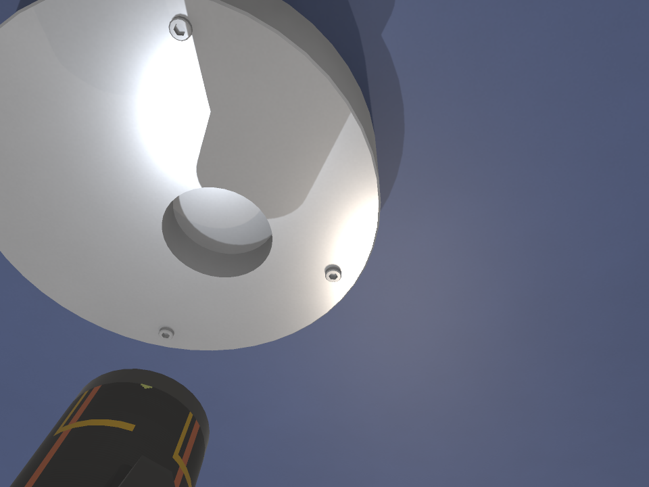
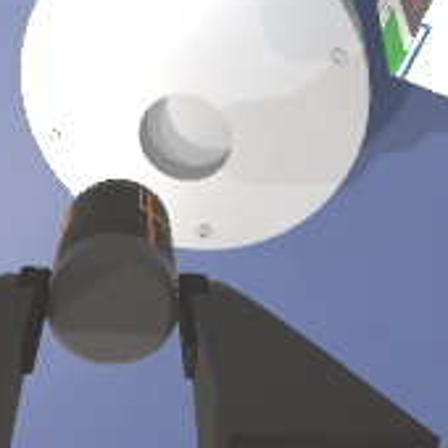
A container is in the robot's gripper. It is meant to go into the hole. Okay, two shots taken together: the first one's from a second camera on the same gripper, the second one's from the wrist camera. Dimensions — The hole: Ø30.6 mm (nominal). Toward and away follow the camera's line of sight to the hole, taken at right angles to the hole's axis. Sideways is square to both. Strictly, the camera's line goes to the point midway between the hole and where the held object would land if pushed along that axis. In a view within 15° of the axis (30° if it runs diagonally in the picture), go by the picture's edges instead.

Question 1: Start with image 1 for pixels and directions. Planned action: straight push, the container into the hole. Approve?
Not yet. Swing the container's tail end 5 deg right and 17 deg away from the camera, pivoting on its leading end. Shift the container 2 mm right and 5 mm towards the camera. Then push it straight in.
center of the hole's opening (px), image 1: (217, 235)
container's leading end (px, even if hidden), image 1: (144, 421)
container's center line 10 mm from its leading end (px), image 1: (125, 458)
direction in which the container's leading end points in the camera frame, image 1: [0.00, -0.33, 0.94]
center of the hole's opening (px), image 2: (184, 138)
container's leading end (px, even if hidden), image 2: (117, 225)
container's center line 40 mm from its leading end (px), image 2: (112, 308)
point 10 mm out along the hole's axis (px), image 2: (177, 151)
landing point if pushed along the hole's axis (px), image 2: (167, 135)
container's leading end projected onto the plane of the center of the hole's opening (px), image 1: (207, 247)
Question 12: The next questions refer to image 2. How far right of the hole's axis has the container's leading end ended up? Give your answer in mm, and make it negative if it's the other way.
-5
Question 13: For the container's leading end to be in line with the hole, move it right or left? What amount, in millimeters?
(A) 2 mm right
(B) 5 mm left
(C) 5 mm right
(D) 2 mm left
C
